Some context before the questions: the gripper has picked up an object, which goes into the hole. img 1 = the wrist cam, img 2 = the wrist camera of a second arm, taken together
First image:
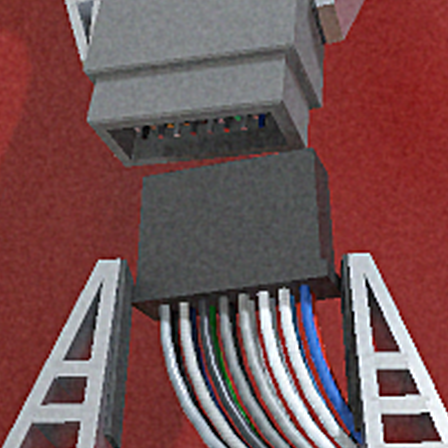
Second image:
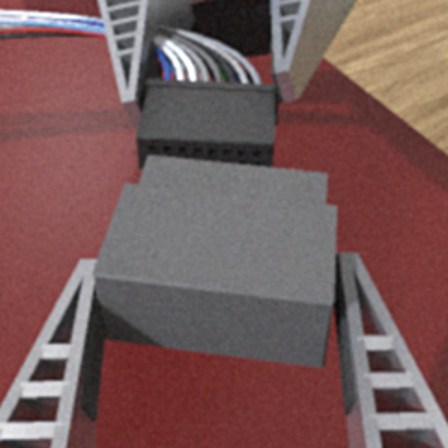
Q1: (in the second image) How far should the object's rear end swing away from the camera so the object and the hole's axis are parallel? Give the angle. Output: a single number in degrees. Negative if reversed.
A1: -5
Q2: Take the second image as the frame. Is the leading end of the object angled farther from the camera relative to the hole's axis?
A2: no
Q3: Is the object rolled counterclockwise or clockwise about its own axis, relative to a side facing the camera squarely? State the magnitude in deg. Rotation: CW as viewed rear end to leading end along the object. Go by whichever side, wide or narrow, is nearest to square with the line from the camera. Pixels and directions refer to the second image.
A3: 7° clockwise
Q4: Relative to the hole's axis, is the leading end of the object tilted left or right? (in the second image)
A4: right
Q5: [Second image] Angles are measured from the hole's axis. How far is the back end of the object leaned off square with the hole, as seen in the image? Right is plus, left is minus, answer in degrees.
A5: -4°
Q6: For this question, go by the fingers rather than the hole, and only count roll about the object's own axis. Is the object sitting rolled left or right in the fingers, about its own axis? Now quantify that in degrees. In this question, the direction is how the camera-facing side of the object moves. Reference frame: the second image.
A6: 17° right
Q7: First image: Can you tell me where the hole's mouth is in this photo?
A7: (197, 137)
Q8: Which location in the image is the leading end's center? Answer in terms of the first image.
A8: (235, 173)
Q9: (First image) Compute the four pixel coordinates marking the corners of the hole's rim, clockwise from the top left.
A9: (105, 130), (271, 112), (288, 145), (131, 160)
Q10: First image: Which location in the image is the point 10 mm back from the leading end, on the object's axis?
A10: (236, 246)
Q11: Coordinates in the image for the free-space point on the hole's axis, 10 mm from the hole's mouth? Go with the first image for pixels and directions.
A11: (187, 203)
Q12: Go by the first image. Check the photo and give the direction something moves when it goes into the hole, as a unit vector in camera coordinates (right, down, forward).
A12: [0.07, -0.80, 0.60]
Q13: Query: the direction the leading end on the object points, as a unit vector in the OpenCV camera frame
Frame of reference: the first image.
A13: [-0.03, -0.83, 0.56]
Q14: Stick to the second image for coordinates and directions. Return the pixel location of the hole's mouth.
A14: (236, 189)
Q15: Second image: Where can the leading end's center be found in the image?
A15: (204, 157)
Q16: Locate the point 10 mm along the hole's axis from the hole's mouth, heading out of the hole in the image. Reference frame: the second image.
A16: (244, 146)
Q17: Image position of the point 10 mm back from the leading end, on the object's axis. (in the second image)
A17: (210, 120)
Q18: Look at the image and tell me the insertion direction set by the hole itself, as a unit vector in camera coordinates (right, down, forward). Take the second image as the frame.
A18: [-0.13, 0.60, -0.79]
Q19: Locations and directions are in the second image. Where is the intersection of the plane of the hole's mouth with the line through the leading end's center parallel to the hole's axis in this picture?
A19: (197, 184)
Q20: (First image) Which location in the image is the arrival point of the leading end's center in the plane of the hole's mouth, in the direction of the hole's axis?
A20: (240, 132)
